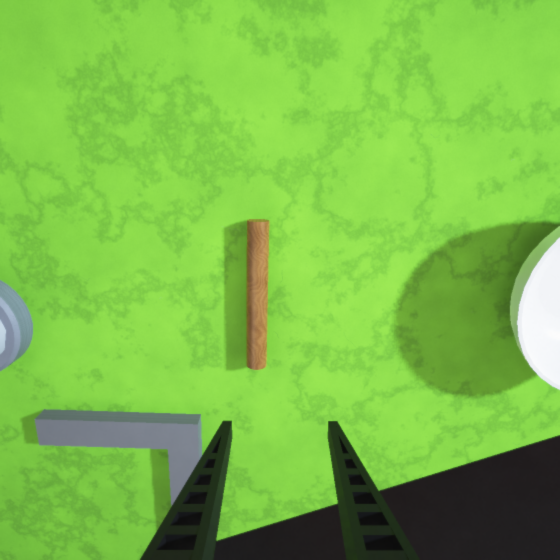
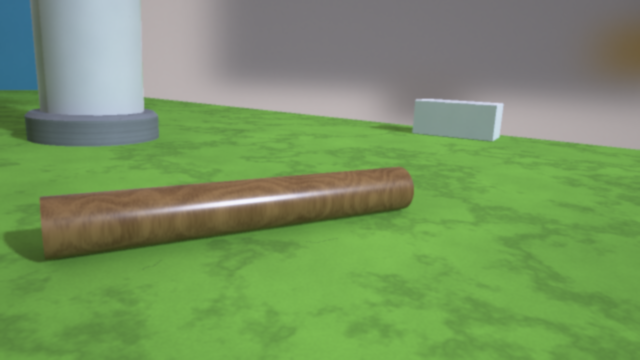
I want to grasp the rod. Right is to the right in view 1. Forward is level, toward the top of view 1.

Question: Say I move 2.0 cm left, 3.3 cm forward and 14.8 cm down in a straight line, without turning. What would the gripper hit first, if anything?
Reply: Nothing
